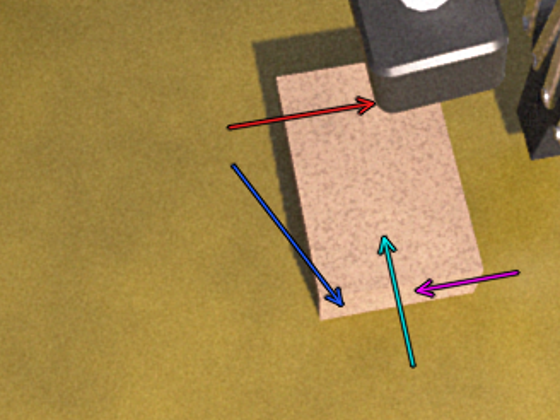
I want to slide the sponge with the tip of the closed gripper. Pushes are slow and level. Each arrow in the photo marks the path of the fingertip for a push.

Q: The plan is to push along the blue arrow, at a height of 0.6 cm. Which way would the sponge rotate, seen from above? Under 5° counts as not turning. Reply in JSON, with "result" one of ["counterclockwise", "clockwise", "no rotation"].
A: {"result": "counterclockwise"}

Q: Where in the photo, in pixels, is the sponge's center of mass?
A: (374, 184)
